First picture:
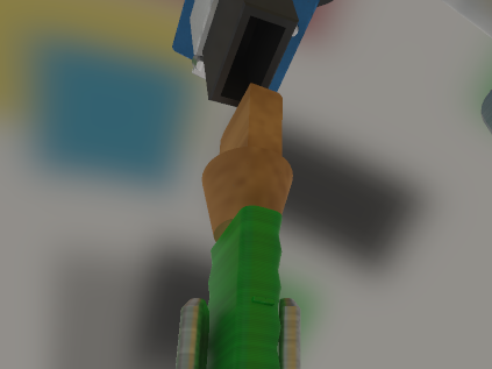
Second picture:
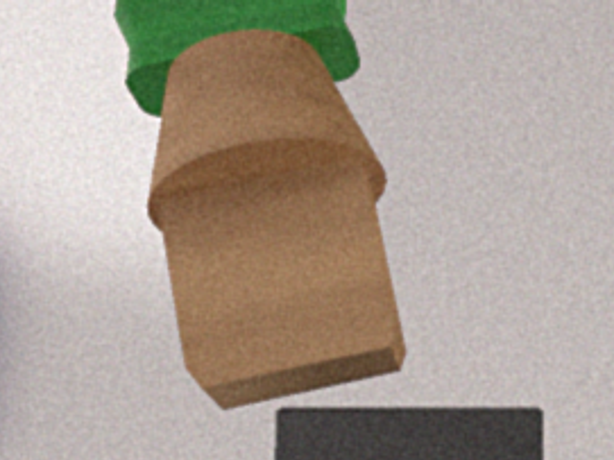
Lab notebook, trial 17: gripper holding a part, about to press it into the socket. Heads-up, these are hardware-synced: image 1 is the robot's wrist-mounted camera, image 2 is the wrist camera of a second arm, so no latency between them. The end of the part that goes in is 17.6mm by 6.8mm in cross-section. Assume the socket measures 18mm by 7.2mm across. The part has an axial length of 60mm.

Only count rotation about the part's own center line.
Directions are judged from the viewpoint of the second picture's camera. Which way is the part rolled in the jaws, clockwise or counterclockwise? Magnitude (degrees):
counterclockwise, 26 degrees

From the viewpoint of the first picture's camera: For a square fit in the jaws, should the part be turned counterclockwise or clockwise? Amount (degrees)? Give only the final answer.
counterclockwise, 26 degrees

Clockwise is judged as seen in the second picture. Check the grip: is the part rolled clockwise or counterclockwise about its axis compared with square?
counterclockwise

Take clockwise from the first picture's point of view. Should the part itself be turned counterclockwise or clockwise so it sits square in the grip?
counterclockwise

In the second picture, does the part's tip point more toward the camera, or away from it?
toward
